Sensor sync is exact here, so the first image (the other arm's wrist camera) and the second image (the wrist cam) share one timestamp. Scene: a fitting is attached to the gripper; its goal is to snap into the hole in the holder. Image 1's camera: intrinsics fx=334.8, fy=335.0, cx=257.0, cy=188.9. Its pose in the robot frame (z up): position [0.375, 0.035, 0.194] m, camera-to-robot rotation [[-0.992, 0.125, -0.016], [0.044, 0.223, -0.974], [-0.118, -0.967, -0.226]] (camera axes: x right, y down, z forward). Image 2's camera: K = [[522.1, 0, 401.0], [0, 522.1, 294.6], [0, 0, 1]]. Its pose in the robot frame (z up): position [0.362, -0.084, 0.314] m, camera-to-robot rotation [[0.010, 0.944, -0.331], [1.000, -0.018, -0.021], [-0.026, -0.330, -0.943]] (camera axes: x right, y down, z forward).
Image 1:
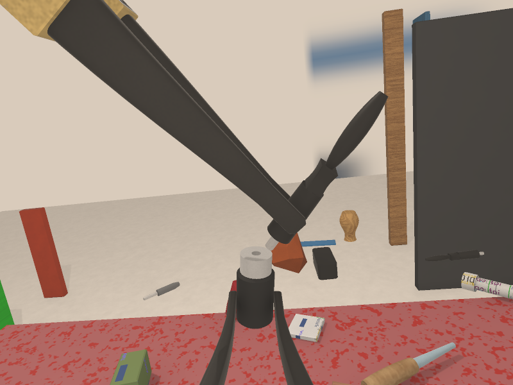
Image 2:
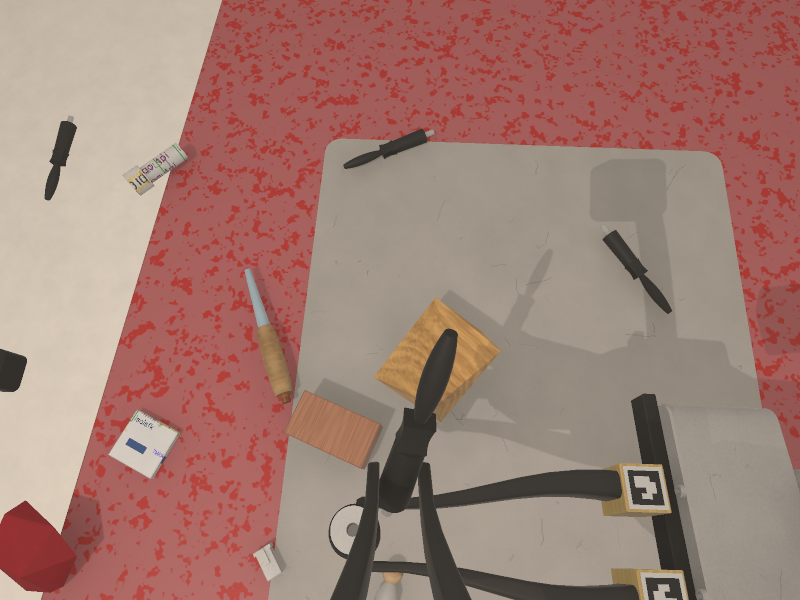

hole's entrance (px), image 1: (256, 253)
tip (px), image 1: (269, 247)
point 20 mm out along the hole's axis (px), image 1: (257, 211)
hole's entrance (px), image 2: (352, 529)
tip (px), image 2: (386, 511)
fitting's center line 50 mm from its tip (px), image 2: (427, 397)
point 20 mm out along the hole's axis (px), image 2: (349, 525)
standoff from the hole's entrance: 8.3 mm
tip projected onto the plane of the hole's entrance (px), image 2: (386, 513)
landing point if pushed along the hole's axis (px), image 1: (268, 265)
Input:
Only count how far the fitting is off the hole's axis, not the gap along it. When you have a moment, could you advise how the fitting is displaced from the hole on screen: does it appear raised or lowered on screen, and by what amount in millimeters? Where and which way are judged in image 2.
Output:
Raised, 4.7 mm
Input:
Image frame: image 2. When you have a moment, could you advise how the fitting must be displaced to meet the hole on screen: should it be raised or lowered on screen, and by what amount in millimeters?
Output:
Lowered, 4.7 mm
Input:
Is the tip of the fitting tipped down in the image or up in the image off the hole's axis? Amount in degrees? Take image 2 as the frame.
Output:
down, 28°
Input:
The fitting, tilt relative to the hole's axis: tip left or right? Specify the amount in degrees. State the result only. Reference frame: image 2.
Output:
left, 12°
